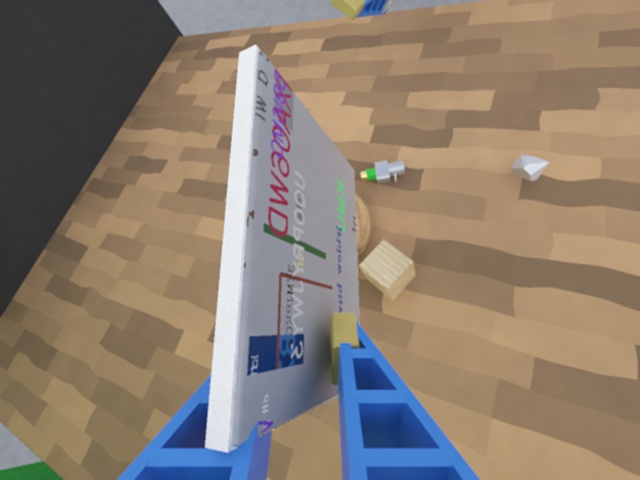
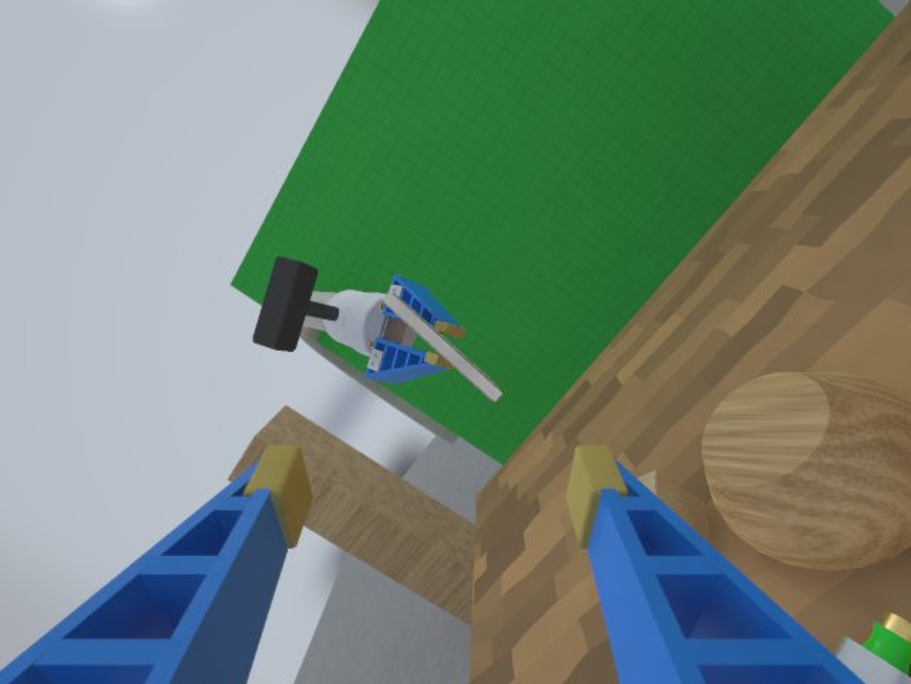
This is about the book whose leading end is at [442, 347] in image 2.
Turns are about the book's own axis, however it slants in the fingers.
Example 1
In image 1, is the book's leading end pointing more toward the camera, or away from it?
Away
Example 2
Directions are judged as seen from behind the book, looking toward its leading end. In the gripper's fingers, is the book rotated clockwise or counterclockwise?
Counterclockwise
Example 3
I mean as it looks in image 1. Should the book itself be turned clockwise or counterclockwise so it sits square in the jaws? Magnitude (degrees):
26° clockwise
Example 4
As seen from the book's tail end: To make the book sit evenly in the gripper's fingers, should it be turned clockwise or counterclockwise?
Clockwise
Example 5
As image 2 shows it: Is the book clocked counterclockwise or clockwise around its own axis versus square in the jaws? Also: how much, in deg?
26° clockwise
